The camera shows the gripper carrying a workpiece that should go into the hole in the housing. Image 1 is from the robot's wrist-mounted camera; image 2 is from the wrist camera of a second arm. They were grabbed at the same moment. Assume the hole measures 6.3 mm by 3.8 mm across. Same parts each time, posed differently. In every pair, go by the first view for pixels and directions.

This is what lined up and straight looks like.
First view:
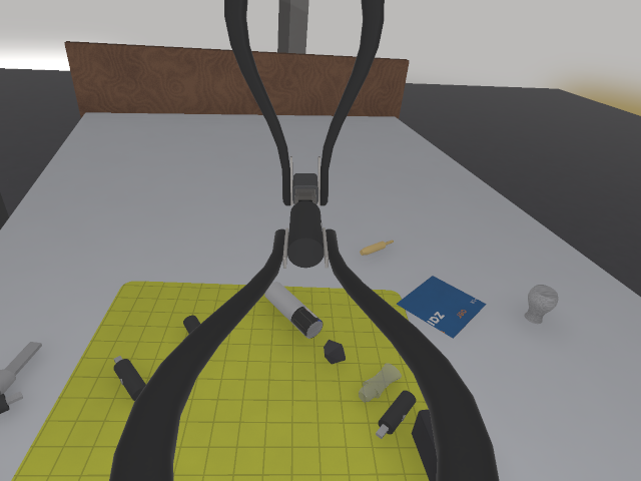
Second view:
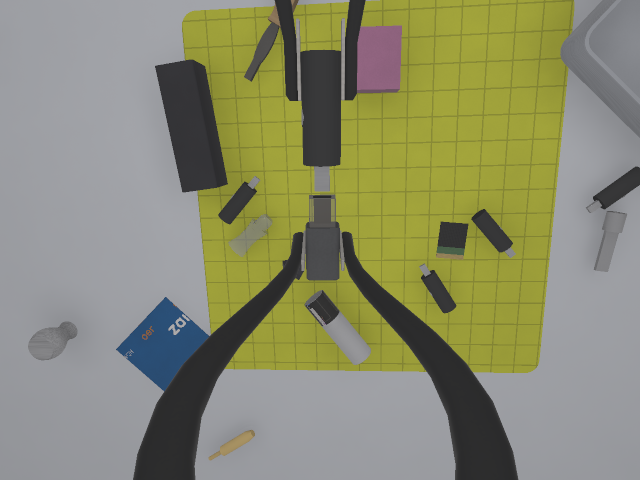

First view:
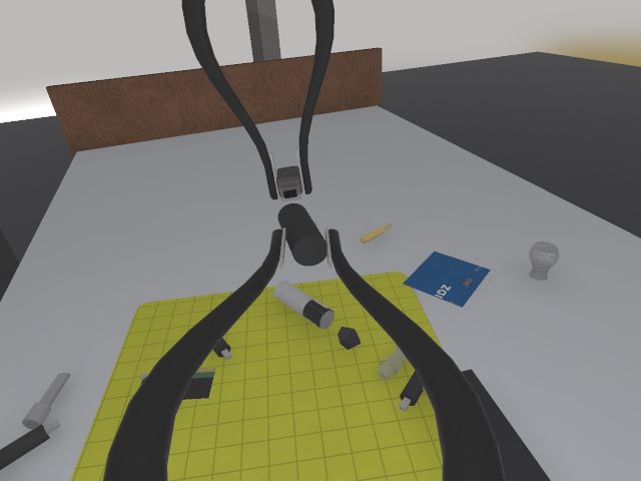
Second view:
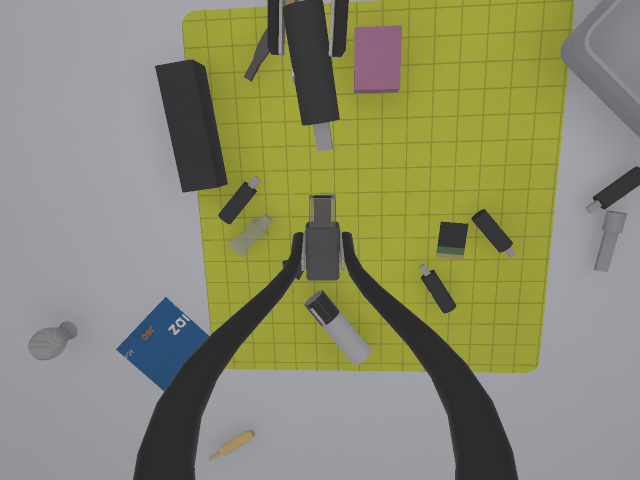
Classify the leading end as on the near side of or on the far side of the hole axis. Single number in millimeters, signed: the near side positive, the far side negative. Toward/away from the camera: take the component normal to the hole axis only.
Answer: -1
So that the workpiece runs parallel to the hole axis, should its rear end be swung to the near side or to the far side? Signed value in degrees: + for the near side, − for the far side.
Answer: -1.7
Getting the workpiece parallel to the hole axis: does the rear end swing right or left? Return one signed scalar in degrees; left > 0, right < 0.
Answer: +8.5
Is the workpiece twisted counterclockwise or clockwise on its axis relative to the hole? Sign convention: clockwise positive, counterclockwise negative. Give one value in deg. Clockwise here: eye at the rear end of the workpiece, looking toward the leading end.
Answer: +8.7
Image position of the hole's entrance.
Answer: [290, 194]
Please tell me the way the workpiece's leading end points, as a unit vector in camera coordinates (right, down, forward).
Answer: [-0.24, -0.40, 0.89]

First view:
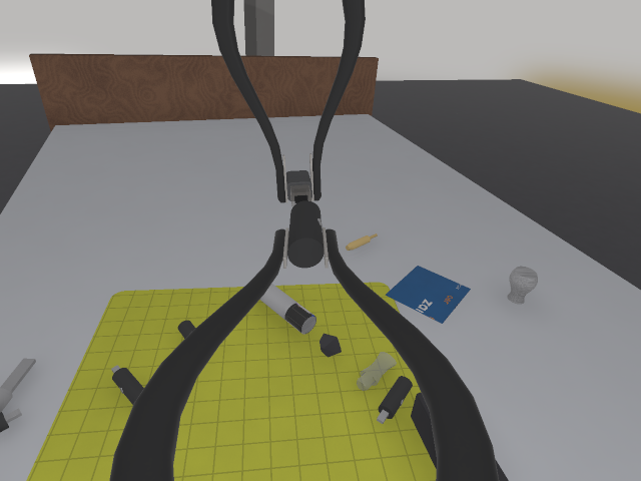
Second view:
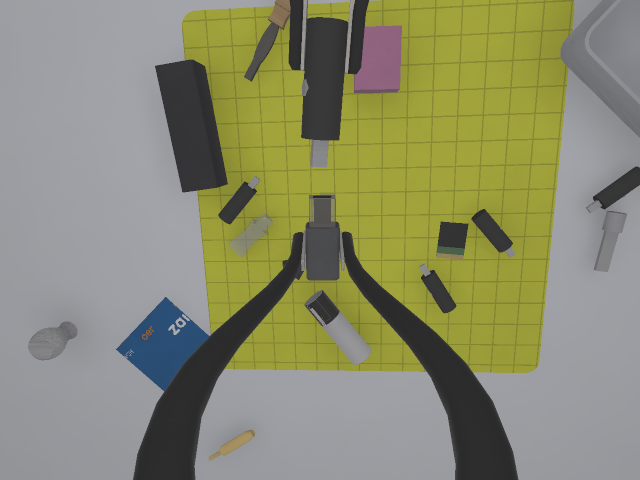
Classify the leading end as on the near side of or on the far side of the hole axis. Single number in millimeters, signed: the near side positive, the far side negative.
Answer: +1
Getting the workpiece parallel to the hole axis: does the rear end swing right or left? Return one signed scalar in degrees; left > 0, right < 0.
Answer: -4.3
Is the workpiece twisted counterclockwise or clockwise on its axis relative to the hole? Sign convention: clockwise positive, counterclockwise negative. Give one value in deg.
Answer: -16.2
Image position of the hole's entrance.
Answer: [301, 199]
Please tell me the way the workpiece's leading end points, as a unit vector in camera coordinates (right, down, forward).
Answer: [-0.03, -0.45, 0.89]

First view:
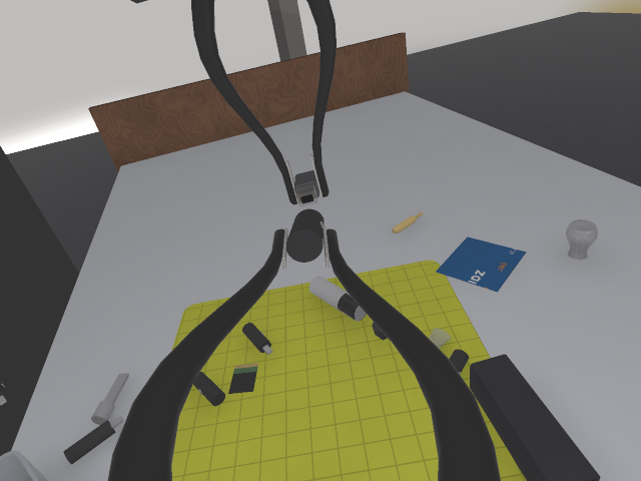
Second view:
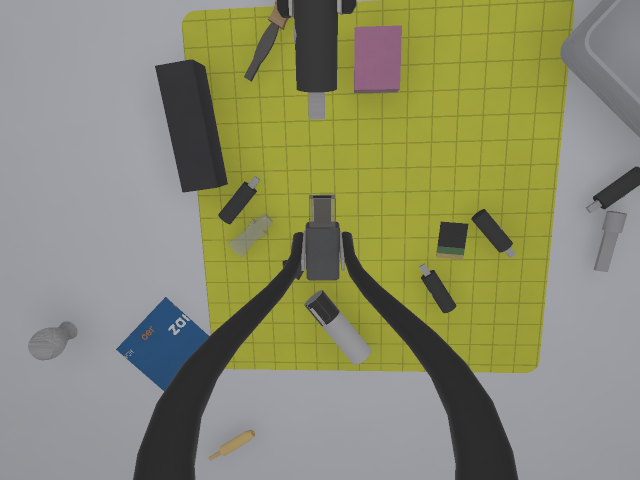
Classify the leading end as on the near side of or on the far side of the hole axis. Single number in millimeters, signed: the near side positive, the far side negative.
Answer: +1
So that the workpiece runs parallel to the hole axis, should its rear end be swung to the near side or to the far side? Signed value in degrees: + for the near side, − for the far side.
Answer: -11.0
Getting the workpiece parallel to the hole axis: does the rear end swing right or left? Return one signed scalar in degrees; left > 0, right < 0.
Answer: -3.0
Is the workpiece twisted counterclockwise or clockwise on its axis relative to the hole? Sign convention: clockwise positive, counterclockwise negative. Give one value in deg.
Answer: +1.5
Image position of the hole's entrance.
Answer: [307, 199]
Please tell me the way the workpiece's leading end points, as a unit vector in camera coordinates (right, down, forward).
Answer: [0.02, -0.27, 0.96]

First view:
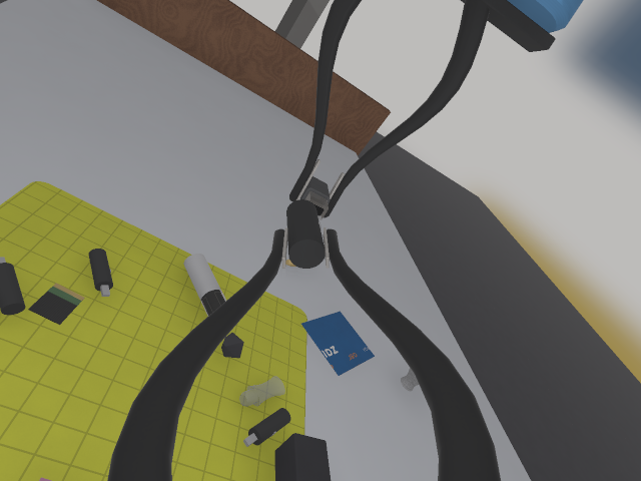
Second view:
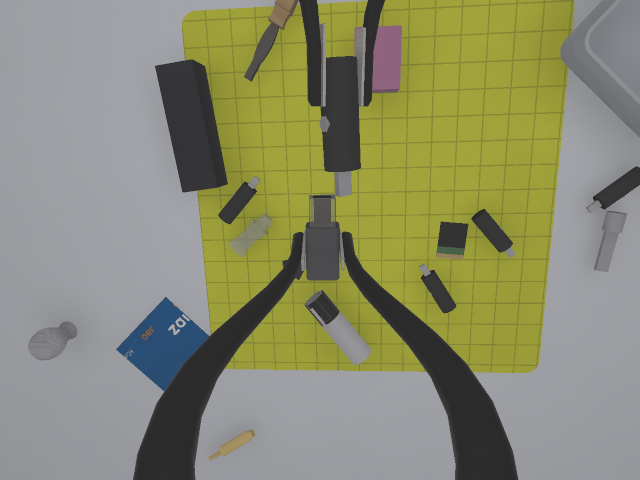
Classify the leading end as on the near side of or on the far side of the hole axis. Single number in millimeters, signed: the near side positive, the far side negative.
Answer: +4
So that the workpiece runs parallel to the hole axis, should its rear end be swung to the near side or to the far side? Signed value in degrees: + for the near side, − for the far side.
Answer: +1.6
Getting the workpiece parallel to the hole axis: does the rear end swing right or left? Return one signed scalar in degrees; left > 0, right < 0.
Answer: +2.7
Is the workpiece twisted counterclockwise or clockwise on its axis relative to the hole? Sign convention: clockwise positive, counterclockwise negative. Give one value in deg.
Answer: -29.4
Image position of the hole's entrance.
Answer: [316, 209]
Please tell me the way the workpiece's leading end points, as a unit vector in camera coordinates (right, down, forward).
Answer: [-0.09, -0.48, 0.87]

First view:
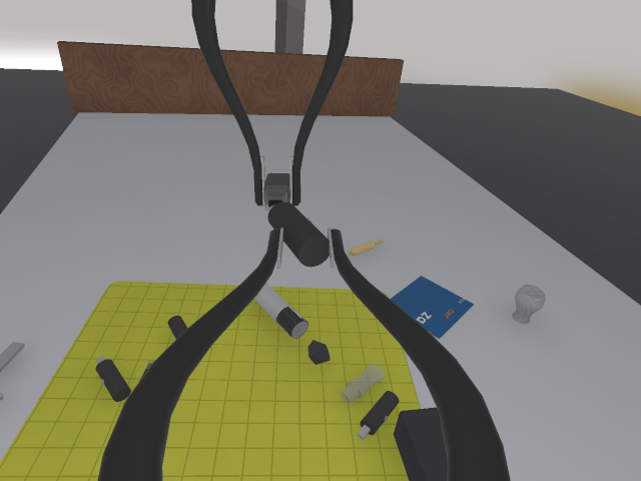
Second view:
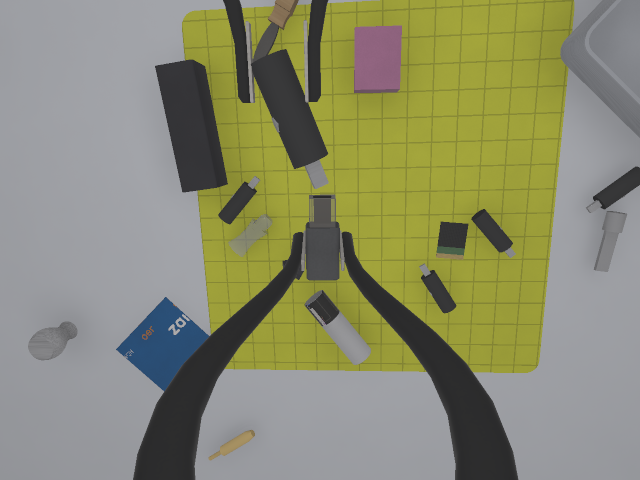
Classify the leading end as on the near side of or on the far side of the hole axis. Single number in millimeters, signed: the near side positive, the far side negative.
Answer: 0
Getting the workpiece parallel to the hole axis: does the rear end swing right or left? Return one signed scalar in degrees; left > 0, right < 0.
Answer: +21.4
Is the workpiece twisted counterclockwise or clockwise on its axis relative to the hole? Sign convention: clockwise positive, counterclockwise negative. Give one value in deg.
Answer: -14.0
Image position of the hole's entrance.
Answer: [275, 203]
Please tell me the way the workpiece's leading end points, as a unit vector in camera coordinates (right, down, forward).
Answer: [-0.40, -0.41, 0.82]
